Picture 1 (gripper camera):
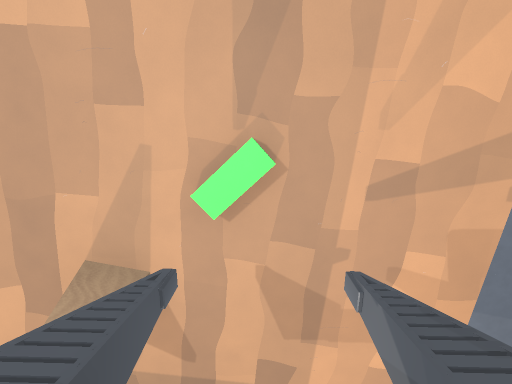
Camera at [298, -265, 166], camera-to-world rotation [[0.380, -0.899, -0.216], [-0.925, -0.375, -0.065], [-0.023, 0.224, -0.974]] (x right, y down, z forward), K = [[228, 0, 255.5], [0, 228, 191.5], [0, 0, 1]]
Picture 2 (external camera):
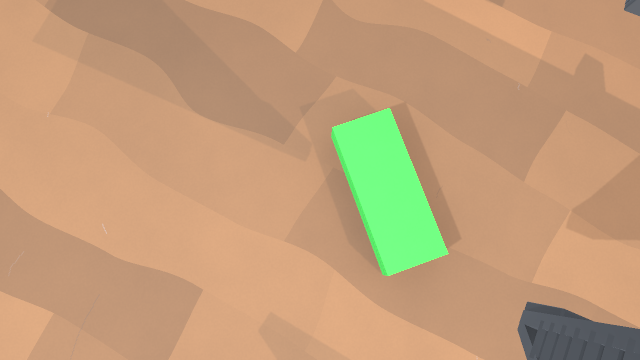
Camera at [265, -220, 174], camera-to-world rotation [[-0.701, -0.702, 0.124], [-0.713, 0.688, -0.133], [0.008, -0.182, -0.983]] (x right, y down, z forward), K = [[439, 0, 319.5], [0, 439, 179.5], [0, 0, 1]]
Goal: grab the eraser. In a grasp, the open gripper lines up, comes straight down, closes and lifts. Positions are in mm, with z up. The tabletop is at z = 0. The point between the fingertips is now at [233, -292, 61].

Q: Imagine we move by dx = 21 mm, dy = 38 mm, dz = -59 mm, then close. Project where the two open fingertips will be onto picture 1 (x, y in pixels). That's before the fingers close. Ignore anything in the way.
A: [166, 189] and [282, 190]

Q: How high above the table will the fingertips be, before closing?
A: 2 mm

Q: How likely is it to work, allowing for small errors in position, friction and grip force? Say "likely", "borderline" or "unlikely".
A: likely

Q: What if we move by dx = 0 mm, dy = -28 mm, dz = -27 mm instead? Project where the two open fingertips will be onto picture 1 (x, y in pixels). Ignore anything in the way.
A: [234, 268] and [369, 270]

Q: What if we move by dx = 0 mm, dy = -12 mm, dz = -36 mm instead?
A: [212, 252] and [341, 254]

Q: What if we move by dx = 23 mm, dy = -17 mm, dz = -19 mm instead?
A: [228, 236] and [377, 238]

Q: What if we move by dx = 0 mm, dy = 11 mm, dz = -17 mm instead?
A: [169, 254] and [316, 256]
